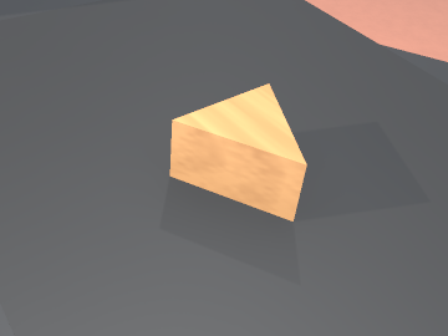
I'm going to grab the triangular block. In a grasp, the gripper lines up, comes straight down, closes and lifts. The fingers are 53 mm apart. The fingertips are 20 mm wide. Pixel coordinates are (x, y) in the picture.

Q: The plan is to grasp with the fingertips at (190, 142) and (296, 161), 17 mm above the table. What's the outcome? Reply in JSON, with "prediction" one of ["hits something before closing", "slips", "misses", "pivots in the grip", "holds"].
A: {"prediction": "hits something before closing"}
